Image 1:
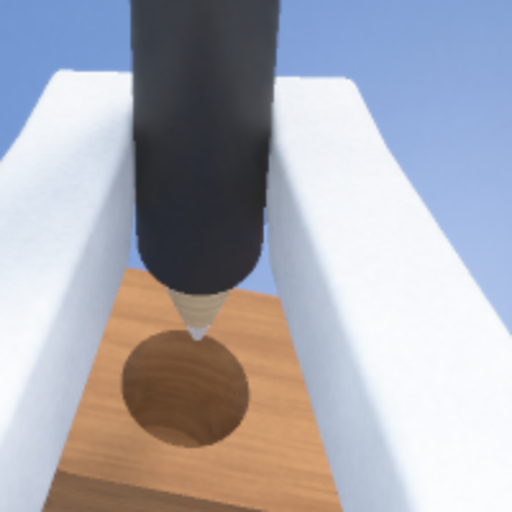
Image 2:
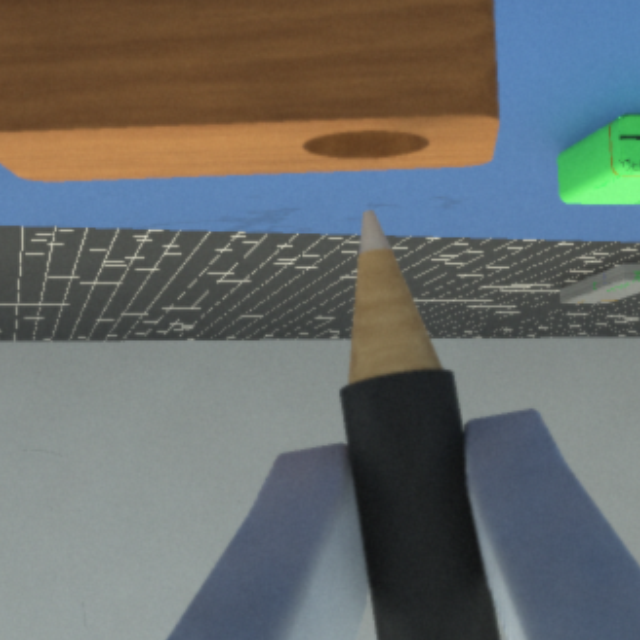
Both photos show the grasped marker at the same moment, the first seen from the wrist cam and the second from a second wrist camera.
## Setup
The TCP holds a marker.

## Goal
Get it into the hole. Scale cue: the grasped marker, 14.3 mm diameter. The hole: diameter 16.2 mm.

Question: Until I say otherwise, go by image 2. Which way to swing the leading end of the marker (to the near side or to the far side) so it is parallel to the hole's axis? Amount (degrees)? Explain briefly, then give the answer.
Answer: If it were straight, the marker would be seen about 80° from end-on
It's seen about 74° from end-on
Its tail end leans 80 - 74 = 6° to the near side, so its leading end points to the far side
=> Near side, 6°
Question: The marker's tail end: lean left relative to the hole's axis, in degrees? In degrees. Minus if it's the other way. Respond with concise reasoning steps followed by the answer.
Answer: Leading end at (368, 212)
50 mm back along its center line: (434, 611)
If it were straight, that would be at (380, 615)
The difference has a component of 53.1 px right
At about 8.35 px/mm, that's 53.1 / 8.35 = 6.4 mm
Its tail end leans asin(6.4 / 50) = 7° that way, so its leading end points left
=> -7
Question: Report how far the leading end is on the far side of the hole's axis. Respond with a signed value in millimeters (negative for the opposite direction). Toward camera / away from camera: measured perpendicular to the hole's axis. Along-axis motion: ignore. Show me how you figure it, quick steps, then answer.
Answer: Image 2: leading end at (368, 212), hole at (366, 145)
Image 1: leading end at (197, 334), hole at (185, 387)
Let g be the gap along the axis, d the offset away from image 2's camera, and s the offset to the right in image 2
s ≈ 0.1 mm
In image 2 it looks 8.6 mm out along the axis: 0.98 g + 0.22 d = 8.6
In image 1 it looks 6.2 mm out along the axis: 0.54 g + 0.84 d - 0.08 s = 6.2
Solving: g = 8.3 mm, d = 2.0 mm
=> 2.0
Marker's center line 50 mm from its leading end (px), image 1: (202, 93)
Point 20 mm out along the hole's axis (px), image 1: (210, 293)
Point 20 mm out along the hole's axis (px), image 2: (370, 300)
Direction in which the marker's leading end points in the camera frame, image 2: [-0.16, -0.94, 0.30]
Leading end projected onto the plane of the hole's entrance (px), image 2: (366, 148)
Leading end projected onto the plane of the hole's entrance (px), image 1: (187, 372)
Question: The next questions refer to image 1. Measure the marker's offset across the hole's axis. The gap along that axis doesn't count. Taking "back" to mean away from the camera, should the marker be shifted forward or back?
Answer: forward
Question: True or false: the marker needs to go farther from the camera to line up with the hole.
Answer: False
